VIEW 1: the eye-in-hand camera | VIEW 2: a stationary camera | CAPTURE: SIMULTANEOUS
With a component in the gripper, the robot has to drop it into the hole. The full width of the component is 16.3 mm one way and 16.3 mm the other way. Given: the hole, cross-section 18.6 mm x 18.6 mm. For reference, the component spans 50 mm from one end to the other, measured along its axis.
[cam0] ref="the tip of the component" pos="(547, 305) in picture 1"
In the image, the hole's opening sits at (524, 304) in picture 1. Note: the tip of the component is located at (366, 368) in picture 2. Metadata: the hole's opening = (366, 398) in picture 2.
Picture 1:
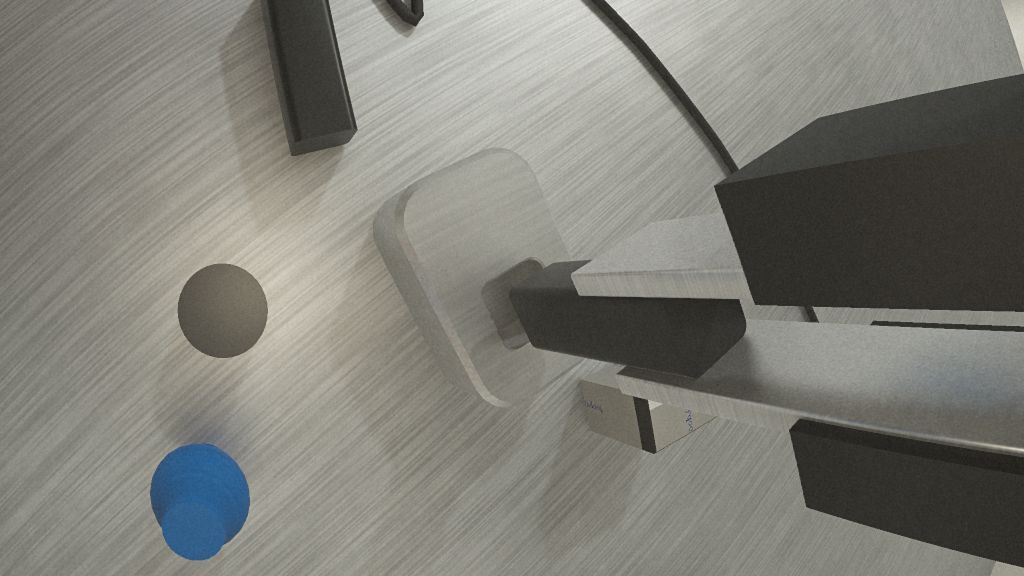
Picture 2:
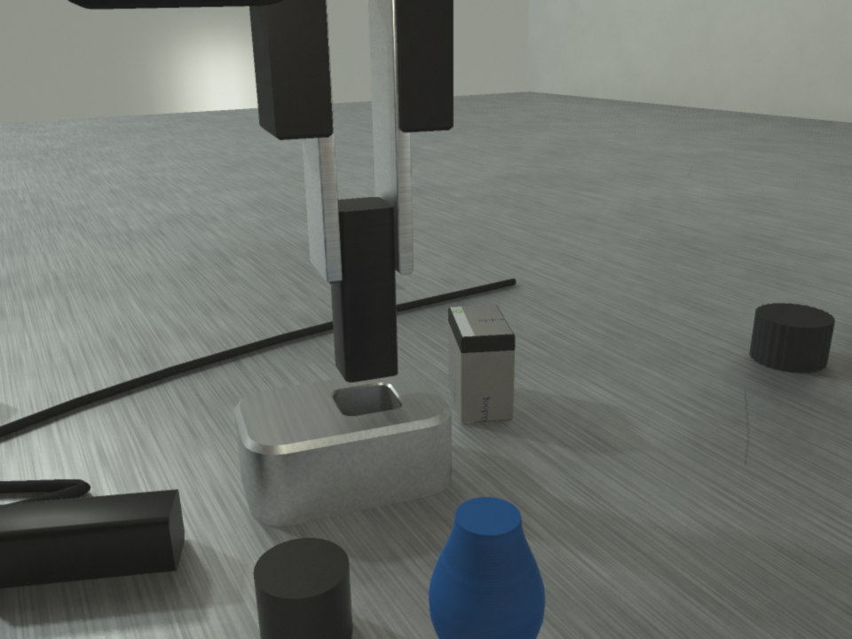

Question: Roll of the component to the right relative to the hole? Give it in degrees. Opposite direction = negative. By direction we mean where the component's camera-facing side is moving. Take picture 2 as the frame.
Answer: 0.0

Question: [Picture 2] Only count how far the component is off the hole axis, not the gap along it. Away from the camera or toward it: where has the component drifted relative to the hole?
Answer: Away from it

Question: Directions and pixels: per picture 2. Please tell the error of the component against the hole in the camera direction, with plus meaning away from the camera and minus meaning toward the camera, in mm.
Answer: +1.0 mm

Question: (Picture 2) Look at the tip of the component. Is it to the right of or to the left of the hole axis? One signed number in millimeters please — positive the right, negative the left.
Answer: 0.2

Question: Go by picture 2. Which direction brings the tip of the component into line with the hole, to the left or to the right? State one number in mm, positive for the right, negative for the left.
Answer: -0.2

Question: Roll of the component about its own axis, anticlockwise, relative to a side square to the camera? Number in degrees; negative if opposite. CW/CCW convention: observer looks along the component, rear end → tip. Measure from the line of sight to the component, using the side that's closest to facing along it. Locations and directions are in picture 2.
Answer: 14.8
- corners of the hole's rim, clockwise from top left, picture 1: (478, 289), (537, 254), (566, 317), (511, 355)
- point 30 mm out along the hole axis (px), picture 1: (594, 308)
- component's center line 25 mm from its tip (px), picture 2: (362, 290)
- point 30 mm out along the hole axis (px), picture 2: (362, 306)
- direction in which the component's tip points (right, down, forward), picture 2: [0.01, 0.94, 0.35]
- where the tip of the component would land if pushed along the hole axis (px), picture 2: (367, 397)
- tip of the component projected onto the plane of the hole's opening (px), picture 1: (528, 304)
